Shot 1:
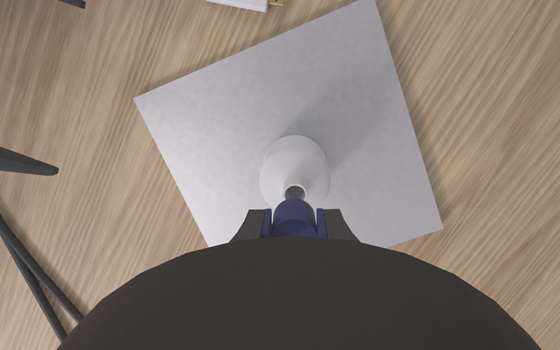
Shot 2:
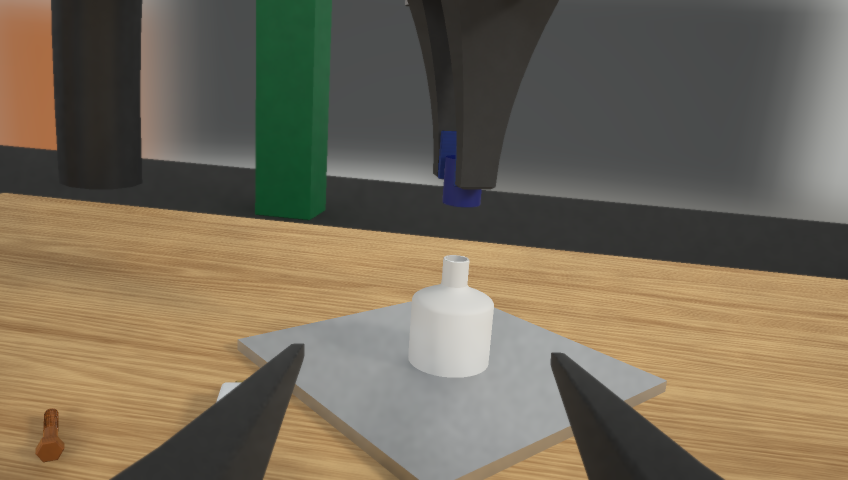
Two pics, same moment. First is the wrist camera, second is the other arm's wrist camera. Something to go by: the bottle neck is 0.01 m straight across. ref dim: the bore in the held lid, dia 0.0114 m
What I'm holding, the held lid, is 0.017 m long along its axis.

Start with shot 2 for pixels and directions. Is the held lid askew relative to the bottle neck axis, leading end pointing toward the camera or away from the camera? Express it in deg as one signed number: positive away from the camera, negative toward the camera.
0
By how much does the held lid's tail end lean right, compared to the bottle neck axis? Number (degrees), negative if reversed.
0
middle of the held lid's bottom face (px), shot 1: (294, 217)
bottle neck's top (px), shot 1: (295, 195)
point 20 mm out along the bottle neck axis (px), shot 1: (295, 215)
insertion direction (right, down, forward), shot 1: [0.03, -0.30, 0.95]
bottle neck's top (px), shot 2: (456, 258)
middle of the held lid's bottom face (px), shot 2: (461, 203)
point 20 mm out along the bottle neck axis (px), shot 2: (460, 207)
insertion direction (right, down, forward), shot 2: [-0.07, 0.97, 0.24]
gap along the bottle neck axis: 21.4 mm
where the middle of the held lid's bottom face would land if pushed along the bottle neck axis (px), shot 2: (456, 258)
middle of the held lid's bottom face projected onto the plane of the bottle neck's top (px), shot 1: (293, 195)
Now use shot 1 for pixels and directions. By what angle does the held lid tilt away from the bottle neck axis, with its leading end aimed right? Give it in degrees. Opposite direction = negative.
0
